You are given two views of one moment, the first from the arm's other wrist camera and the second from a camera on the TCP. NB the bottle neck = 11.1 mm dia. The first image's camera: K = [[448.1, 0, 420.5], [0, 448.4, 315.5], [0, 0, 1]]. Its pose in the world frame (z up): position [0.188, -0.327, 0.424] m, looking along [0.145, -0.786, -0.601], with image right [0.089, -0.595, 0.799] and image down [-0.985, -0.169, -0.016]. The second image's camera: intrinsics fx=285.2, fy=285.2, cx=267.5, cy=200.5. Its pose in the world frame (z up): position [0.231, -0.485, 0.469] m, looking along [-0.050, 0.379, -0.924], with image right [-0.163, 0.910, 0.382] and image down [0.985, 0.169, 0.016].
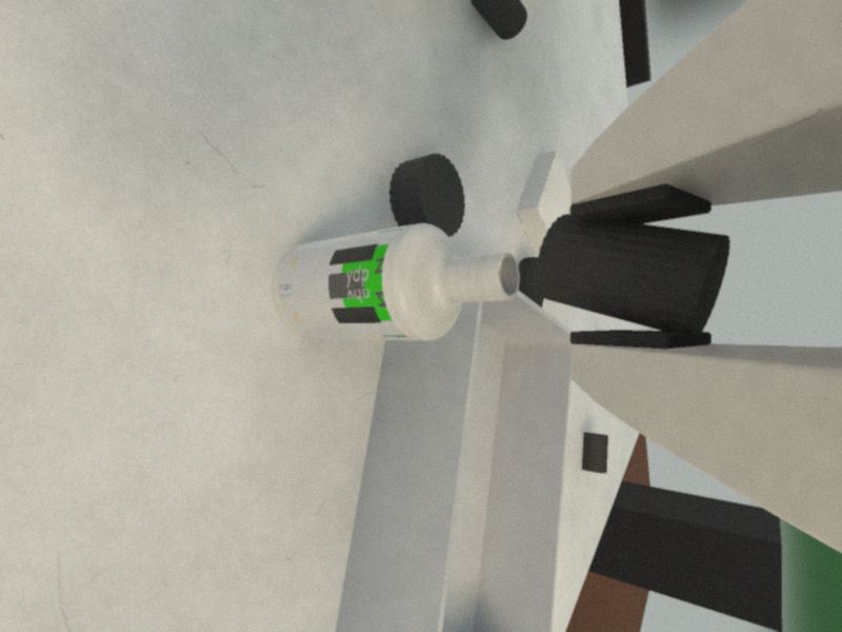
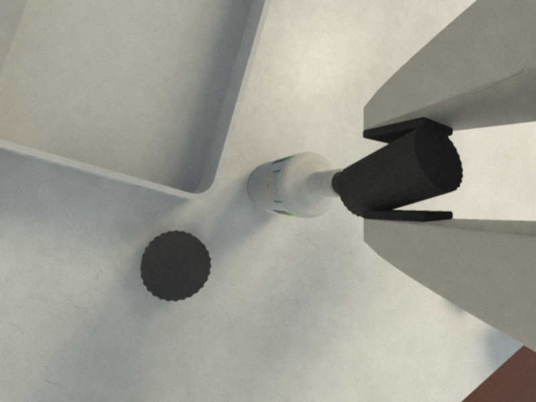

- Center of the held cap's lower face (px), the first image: [558, 257]
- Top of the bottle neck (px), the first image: [509, 276]
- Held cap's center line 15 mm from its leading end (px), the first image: [628, 272]
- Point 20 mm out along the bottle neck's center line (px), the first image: [599, 269]
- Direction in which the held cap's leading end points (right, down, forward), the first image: [-0.73, -0.27, 0.63]
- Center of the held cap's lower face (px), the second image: [359, 191]
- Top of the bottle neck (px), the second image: [341, 183]
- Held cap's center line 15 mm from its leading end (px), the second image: [394, 176]
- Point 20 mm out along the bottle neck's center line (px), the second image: [380, 180]
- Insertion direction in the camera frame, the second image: [-0.38, -0.02, 0.92]
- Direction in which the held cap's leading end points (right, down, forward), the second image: [-0.43, 0.27, 0.86]
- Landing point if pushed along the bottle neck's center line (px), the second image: [339, 191]
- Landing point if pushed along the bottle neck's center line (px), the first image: [511, 262]
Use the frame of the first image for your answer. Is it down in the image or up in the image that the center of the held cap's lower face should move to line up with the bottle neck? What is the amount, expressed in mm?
3 mm down
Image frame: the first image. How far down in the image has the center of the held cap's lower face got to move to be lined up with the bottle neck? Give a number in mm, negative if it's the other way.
3
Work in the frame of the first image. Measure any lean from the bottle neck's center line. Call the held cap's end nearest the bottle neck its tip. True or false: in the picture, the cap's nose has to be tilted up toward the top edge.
False
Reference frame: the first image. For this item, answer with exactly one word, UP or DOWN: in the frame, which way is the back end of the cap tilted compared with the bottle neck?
DOWN
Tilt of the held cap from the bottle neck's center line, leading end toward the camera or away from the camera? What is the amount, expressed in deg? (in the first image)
6° away
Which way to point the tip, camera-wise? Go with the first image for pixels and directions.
Toward the camera.
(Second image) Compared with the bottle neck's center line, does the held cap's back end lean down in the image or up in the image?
Up
